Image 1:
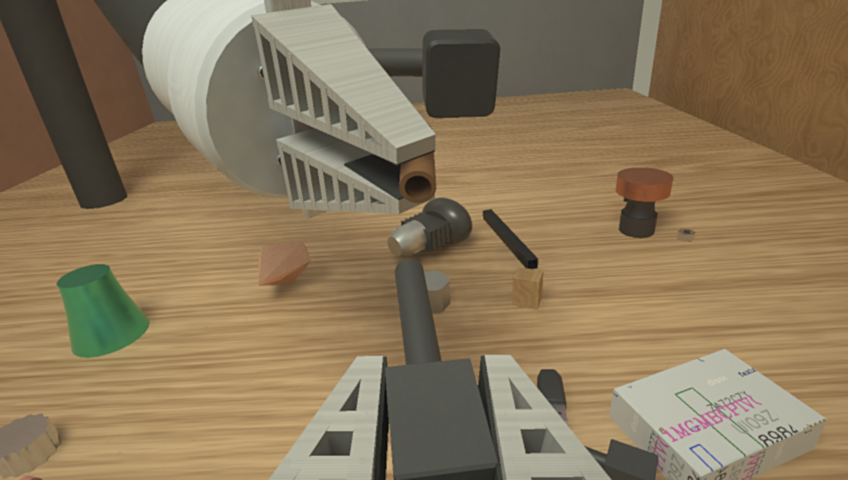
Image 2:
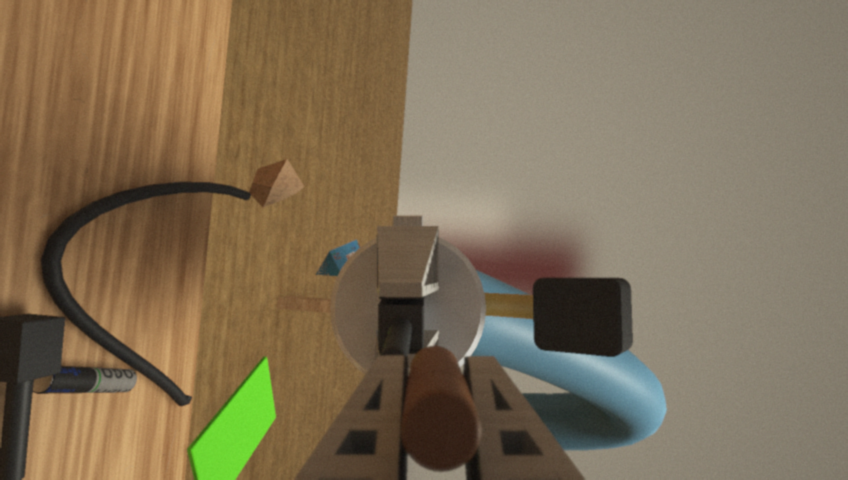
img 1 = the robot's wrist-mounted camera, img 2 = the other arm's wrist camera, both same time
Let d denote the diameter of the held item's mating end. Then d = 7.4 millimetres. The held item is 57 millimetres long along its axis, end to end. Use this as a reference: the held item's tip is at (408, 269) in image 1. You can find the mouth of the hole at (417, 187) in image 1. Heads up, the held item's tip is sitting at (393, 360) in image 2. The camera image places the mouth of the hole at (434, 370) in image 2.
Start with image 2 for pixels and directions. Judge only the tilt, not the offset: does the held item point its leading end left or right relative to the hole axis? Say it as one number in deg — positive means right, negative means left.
0

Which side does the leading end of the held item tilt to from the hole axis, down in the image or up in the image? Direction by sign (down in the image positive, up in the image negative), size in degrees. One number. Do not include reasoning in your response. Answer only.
+7

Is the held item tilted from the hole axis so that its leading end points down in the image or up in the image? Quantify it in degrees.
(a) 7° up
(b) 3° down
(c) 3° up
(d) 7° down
d

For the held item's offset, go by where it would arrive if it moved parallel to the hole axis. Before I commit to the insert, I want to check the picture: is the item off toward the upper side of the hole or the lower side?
It's off toward the lower side in the picture.

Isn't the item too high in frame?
No
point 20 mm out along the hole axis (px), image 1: (417, 227)
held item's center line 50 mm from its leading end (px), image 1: (438, 456)
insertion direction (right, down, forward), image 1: [-0.01, -0.59, 0.81]
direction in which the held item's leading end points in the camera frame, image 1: [-0.13, -0.58, 0.81]
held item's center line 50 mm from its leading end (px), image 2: (403, 319)
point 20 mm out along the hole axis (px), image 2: (432, 354)
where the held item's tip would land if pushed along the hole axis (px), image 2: (385, 382)
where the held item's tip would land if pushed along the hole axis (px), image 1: (410, 217)
